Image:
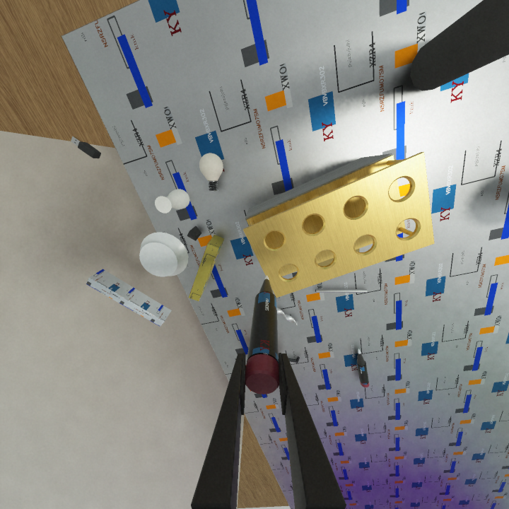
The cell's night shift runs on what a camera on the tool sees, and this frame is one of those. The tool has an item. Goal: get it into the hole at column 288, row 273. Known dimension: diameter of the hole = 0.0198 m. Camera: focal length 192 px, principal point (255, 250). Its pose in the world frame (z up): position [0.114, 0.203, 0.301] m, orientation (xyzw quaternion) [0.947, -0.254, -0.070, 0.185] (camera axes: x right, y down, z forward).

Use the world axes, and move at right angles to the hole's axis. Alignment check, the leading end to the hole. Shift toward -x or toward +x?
+x
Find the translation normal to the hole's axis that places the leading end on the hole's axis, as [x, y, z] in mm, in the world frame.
[19.9, -14.3, 0.0]
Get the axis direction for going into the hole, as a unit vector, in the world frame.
[0.00, 0.00, -1.00]
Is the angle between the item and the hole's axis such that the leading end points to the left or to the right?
right
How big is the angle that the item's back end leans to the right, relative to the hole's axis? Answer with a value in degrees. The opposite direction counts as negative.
-2
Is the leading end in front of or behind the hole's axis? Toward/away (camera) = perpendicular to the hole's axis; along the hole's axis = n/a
in front
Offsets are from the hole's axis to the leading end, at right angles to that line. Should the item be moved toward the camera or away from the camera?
away from the camera
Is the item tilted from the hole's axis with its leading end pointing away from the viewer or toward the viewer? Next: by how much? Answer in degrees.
1° away
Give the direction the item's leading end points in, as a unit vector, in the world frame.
[0.04, -0.02, -1.00]
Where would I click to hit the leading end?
(266, 276)
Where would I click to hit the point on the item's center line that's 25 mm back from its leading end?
(266, 289)
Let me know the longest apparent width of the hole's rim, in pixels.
18
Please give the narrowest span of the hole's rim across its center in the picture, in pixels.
16
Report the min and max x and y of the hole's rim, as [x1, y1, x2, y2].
[279, 265, 298, 280]
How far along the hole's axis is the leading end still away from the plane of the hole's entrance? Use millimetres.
11.7 mm
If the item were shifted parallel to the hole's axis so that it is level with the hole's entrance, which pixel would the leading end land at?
(266, 270)
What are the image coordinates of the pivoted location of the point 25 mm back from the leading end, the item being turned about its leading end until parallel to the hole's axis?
(267, 290)
